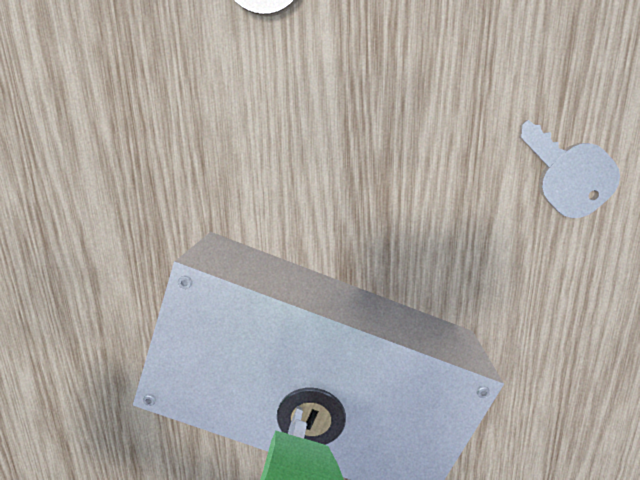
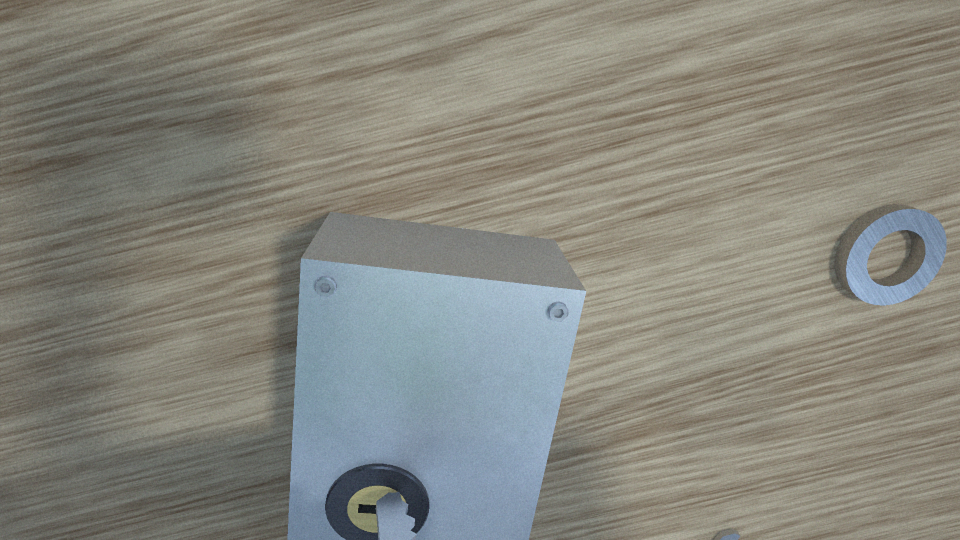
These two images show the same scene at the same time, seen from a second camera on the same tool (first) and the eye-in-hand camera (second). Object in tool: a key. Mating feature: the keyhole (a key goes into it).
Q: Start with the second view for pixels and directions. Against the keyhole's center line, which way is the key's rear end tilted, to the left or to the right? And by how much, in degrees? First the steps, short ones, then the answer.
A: Tip at [393, 496]
10 mm back along its center line: [397, 524]
If it were straight, that would be at [390, 527]
The difference has a component of 6.4 px to the right
At about 4.43 px/mm, that's 6.4 / 4.43 = 1.4 mm
Its rear end leans asin(1.4 / 10) = 8° that way, so its tip points to the left
=> Right, 8°

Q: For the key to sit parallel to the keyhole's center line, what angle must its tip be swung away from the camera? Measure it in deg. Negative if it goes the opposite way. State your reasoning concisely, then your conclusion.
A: If it were straight, the key would be seen about 42° from end-on
It's seen about 38° from end-on
Its rear end leans 42 - 38 = 4° nearer to the camera, so its tip points further from the camera
=> -4

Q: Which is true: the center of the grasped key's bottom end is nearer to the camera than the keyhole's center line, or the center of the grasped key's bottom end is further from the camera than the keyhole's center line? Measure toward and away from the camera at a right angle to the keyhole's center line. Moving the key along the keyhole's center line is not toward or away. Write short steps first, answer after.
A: The second view: tip at [393, 496], keyhole at [377, 509]
The first view: tip at [298, 409], keyhole at [311, 419]
Let g be the gap along the axis, d the offset away from the second view's camera, and s the offset to the right in the second view
s ≈ 3.5 mm
In the second view it looks -3.3 mm out along the axis: 0.68 g + 0.73 d - 0.01 s = -3.3
In the first view it looks -4.8 mm across the axis (right is positive): 0.97 d + 0.25 s = -4.8
Solving: g = 1.5 mm, d = -5.9 mm
=> Nearer

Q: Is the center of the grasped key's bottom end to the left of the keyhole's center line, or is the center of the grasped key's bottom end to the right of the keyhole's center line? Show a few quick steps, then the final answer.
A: Tip at [393, 496], keyhole at [377, 509]
Gap along the axis ≈ 1.5 mm
Pushed straight in, it lands at [393, 491]
Its miss has a component of 14.5 px to the right
Scale that way ≈ 4.09 px/mm
Offset = 14.5 / 4.09 = 3.5 mm
=> Right
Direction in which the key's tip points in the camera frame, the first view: [0.06, -0.13, 0.99]
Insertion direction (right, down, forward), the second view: [-0.07, -0.36, 0.93]
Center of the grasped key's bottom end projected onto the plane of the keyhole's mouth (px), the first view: [299, 407]
